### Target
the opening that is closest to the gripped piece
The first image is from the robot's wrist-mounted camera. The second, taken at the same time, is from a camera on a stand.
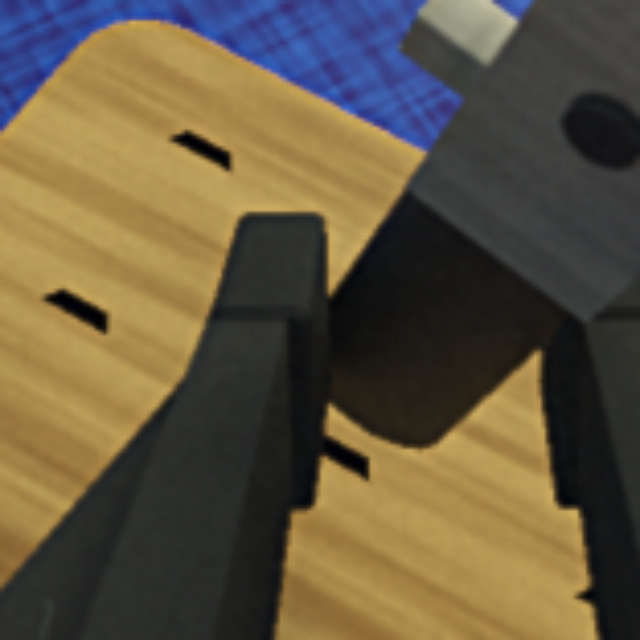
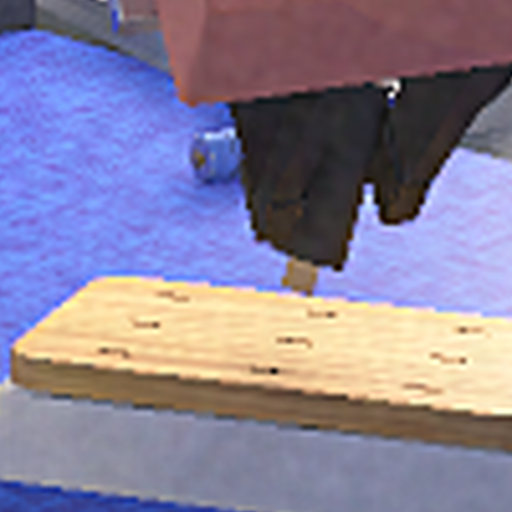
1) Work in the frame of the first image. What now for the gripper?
Tilt the gripped piece's back end 11 degrees left and 4 degrees to the far side, pivoting on its tip. Roll it 4 degrees counterclockwise, as seen from its back end. Then guide it straight in.
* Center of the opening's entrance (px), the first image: [339, 453]
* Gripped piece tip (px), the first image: [349, 412]
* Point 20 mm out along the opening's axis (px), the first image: [362, 350]
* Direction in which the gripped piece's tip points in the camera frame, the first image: [-0.30, 0.45, 0.84]
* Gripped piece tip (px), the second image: [297, 291]
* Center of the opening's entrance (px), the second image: [293, 341]
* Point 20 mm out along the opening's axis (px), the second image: [300, 228]
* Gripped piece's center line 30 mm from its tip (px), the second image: [341, 129]
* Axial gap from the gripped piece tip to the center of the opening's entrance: 0.89 cm
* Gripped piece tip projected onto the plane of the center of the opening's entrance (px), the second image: [294, 341]
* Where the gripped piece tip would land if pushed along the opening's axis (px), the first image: [340, 454]
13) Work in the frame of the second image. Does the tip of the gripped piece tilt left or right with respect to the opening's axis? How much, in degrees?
Left, 11 degrees
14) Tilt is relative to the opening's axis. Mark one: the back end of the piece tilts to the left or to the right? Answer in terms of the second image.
right
